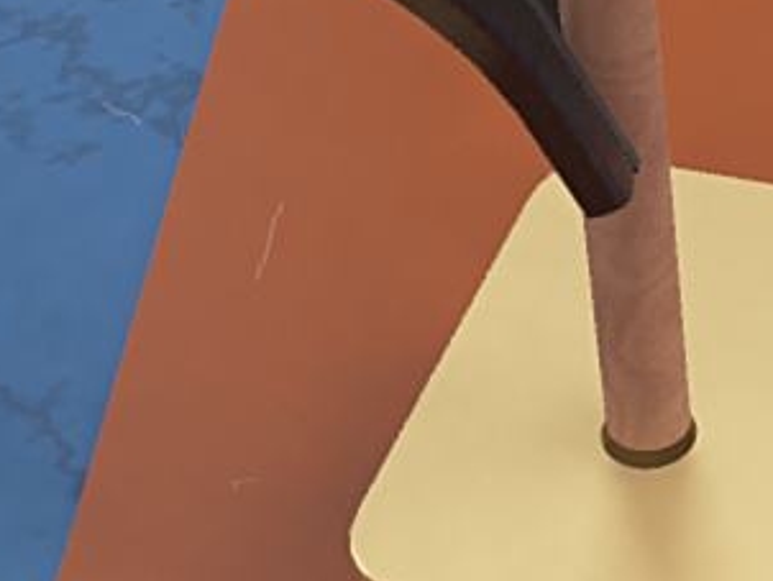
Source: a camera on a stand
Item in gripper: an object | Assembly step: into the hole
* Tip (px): (648, 419)
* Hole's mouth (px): (648, 433)
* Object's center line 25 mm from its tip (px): (633, 269)
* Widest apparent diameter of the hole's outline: 97 px
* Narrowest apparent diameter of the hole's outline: 70 px
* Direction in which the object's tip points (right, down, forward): [0.06, 0.78, 0.62]
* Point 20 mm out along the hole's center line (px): (637, 315)
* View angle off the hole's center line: 44°
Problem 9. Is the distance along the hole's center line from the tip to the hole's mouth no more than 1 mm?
No
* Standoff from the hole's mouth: 2.6 mm
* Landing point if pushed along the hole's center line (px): (649, 434)
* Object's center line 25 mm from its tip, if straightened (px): (633, 268)
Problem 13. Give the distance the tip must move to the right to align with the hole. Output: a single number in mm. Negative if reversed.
-0.1
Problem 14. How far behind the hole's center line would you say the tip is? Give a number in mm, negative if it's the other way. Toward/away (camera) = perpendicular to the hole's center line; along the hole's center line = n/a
-0.1
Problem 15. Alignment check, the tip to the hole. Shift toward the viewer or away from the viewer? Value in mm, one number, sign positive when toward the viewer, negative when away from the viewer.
-0.1
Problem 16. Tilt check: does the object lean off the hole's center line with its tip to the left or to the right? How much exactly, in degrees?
0°
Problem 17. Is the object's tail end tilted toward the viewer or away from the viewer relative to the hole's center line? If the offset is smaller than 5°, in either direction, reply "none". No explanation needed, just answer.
none
